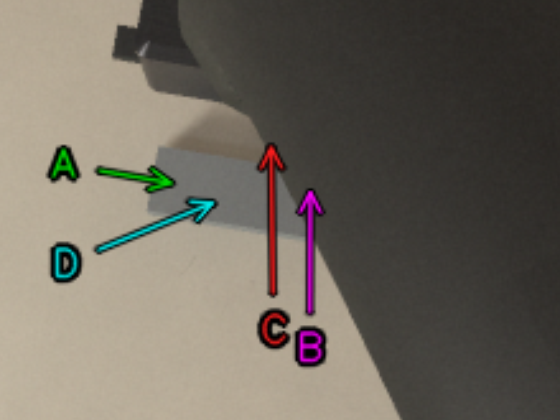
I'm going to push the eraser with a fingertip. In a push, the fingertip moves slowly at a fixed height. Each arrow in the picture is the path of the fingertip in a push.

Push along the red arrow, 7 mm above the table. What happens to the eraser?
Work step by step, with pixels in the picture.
The push goes from (273, 293) to (271, 147).
In the picture, it goes mostly up.
The center of mass is at (234, 194).
The push's line passes right of the center of mass.
Pushing up, right of the center of mass, turns it counterclockwise.
Answer: It slides, and turns counterclockwise by about 50° (seen from above).
